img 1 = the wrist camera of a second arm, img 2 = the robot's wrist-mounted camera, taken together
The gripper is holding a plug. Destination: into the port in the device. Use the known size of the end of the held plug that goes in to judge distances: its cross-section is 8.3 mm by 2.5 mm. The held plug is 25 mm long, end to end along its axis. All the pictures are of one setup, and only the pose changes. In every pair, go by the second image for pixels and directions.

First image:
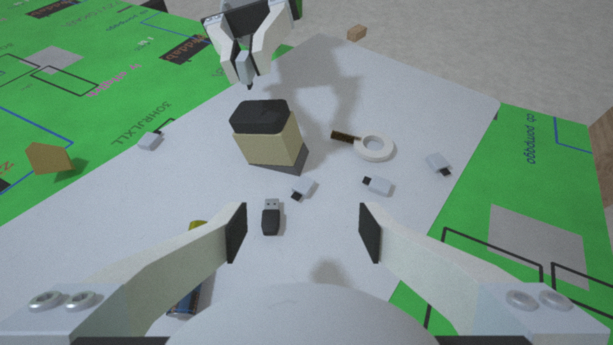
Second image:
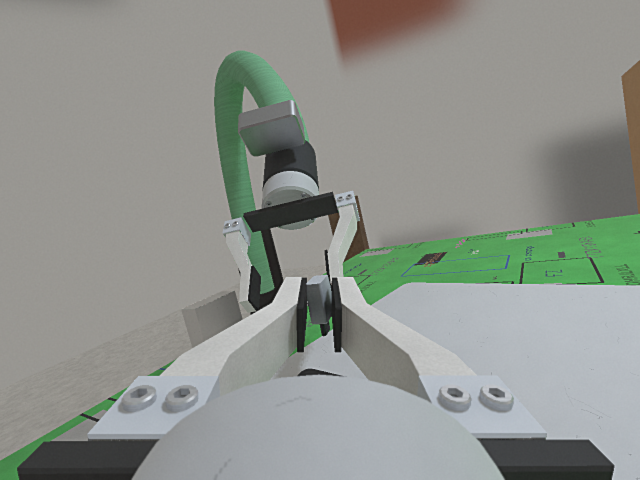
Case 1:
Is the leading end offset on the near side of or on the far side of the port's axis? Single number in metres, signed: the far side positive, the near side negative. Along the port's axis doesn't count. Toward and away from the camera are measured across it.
0.0037
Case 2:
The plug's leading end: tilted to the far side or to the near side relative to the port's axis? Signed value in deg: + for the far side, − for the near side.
-5
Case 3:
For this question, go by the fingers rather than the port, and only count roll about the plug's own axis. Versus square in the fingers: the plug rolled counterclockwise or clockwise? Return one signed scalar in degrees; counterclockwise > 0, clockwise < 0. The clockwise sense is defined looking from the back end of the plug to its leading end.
-16
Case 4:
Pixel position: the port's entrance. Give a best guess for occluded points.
(322, 388)
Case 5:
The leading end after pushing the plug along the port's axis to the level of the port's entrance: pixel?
(325, 383)

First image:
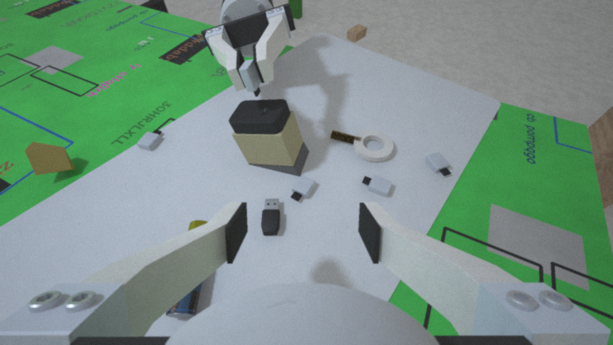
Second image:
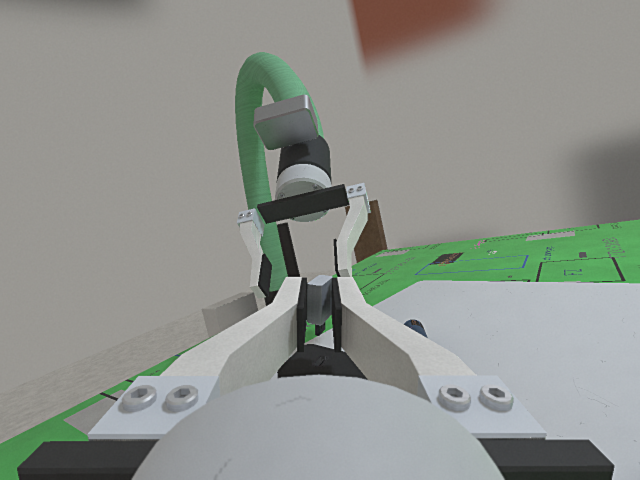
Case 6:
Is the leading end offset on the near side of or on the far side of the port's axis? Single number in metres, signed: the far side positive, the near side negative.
-0.0021
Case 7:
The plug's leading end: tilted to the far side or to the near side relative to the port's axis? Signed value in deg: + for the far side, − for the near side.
1
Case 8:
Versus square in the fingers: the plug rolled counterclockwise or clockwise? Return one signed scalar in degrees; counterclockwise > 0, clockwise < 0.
-23
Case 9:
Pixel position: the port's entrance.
(320, 360)
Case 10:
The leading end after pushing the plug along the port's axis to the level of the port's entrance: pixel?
(320, 363)

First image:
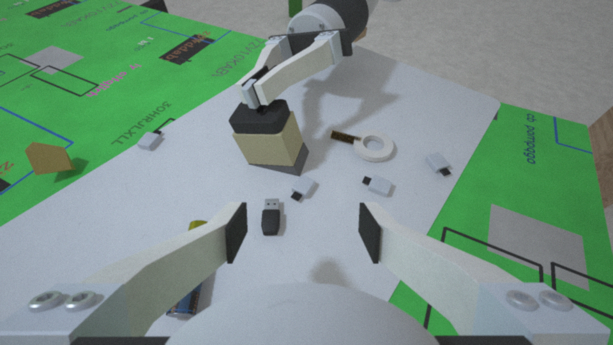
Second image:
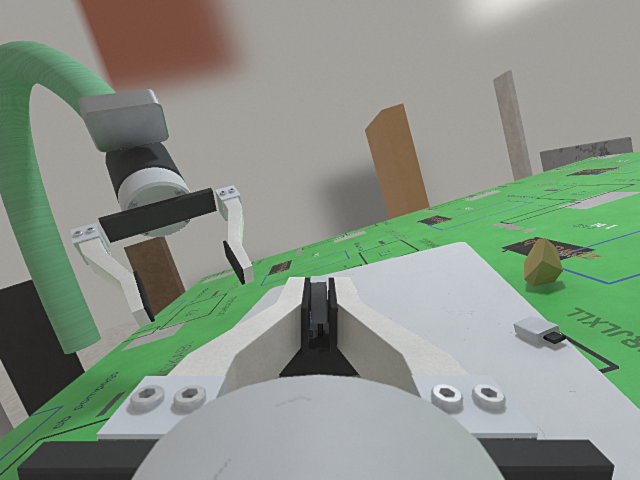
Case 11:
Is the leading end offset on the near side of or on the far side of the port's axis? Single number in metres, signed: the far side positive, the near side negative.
-0.0010
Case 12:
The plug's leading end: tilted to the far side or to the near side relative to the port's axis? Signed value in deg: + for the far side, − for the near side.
-1
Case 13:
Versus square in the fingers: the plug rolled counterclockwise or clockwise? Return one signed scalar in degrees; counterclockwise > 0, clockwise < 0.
0
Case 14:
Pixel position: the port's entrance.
(310, 333)
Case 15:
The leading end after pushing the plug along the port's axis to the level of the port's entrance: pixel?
(320, 334)

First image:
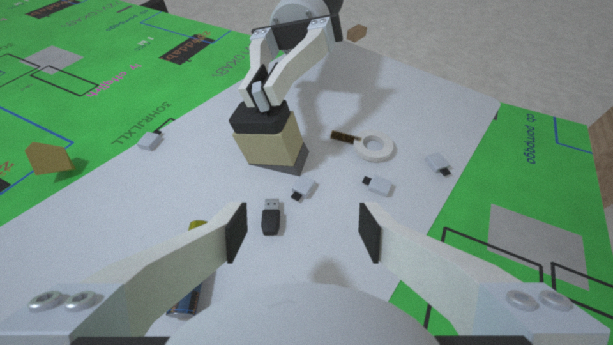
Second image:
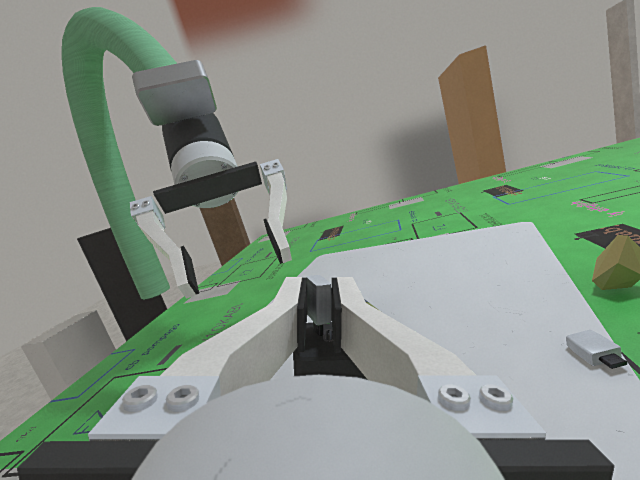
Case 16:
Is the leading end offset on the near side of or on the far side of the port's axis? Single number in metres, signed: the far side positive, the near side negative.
0.0025
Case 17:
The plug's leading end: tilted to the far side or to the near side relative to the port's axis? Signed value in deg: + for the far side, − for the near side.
-2
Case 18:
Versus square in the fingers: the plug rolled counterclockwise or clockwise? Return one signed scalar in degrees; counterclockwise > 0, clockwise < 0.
22
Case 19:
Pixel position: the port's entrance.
(329, 335)
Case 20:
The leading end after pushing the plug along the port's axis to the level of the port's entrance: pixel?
(318, 332)

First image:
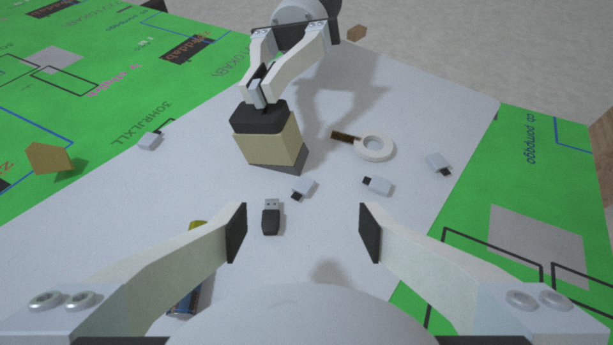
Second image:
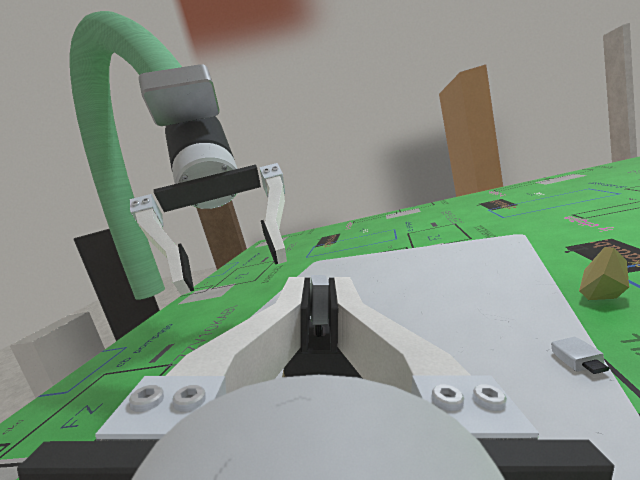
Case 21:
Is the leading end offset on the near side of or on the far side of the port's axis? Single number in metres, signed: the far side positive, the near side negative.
-0.0015
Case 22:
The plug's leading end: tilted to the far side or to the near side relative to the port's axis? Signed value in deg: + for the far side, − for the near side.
0
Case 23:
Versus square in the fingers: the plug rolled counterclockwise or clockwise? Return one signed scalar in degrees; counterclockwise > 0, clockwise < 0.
6
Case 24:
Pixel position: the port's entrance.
(319, 331)
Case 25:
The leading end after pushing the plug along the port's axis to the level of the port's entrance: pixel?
(318, 332)
